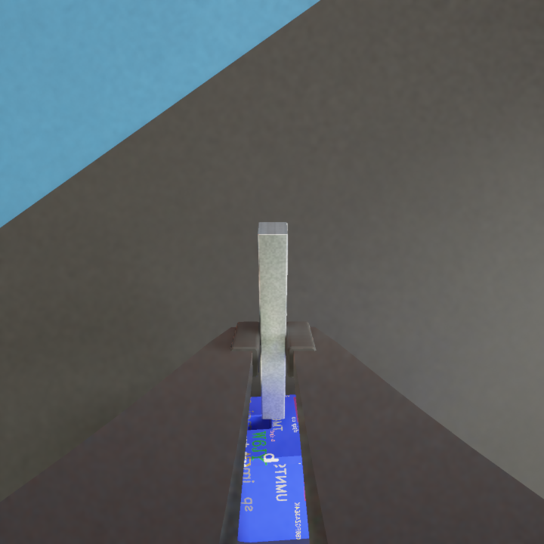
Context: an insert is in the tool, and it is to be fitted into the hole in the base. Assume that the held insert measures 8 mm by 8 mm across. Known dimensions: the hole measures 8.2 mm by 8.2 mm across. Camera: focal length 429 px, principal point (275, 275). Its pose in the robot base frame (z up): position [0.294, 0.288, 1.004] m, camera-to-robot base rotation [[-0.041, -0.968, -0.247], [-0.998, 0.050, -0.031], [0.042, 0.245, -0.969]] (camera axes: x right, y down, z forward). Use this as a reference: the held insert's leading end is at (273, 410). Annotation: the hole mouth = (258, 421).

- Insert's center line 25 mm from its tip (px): (273, 356)
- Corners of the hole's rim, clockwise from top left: (247, 416), (270, 414), (270, 428), (247, 429)
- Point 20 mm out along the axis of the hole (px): (256, 370)
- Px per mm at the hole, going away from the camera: 1.6
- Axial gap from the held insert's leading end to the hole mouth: 3 mm
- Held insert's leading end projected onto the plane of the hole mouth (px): (273, 418)
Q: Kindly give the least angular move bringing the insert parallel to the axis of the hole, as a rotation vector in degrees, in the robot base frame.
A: [0, 17, 2]
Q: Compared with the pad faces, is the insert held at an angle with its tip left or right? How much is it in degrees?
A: 0 degrees
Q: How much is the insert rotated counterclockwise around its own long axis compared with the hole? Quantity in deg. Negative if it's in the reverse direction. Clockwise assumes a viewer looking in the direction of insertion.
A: -2
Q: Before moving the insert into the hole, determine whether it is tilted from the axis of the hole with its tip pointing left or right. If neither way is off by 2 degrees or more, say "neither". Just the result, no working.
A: neither
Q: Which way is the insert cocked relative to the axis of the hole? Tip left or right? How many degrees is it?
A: 1 degree left
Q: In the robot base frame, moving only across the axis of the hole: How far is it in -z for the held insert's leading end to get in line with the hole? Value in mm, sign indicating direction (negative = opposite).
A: -2
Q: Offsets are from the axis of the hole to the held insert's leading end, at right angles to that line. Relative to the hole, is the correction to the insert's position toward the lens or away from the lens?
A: Toward the lens
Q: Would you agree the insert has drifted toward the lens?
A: No
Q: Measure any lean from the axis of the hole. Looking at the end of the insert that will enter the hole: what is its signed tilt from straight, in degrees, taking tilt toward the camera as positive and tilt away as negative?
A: -17°
